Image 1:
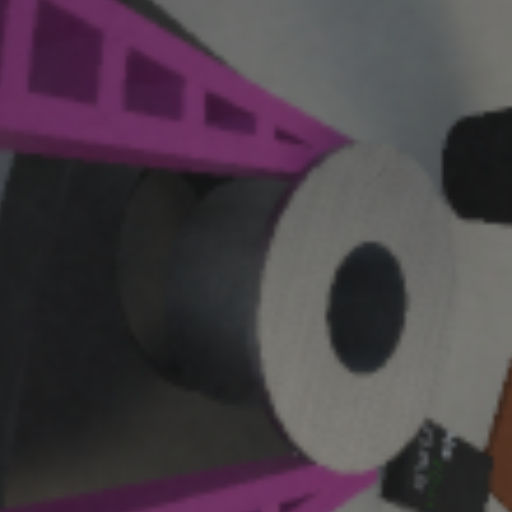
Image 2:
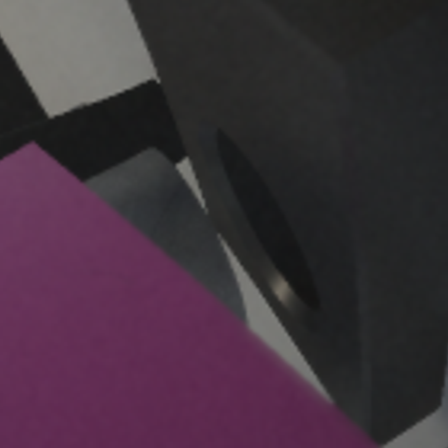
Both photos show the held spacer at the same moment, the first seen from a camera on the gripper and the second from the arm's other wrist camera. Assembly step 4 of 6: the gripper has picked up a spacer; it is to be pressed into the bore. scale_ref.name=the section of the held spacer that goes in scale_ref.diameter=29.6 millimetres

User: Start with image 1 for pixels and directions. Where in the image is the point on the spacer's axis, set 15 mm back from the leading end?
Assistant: [322, 302]
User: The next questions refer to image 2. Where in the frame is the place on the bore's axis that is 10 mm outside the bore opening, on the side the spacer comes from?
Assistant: [199, 262]
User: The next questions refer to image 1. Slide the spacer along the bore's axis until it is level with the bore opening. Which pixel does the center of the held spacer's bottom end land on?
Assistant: [195, 291]
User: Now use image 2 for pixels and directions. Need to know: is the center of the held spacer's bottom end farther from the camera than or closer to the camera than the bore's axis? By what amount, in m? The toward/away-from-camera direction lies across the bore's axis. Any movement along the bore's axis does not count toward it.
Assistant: 0.0032 m closer
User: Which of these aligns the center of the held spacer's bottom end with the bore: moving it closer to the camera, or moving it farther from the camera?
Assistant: farther
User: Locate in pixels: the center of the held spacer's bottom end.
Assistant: [195, 245]
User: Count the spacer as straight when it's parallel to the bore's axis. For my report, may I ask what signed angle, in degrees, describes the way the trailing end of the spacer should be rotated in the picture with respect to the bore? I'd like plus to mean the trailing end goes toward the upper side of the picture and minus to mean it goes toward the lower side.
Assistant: -2°
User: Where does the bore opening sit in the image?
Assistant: [258, 226]
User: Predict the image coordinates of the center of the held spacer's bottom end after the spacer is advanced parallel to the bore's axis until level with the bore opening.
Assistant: [254, 210]
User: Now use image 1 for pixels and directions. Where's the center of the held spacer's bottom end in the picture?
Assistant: [244, 292]
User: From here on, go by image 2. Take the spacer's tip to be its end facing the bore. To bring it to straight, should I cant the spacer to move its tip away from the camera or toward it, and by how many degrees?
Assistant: Tip toward the camera, 5°
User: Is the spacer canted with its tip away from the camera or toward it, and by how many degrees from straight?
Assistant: Tip away from the camera, 5°
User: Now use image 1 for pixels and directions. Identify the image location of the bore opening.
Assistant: [202, 264]
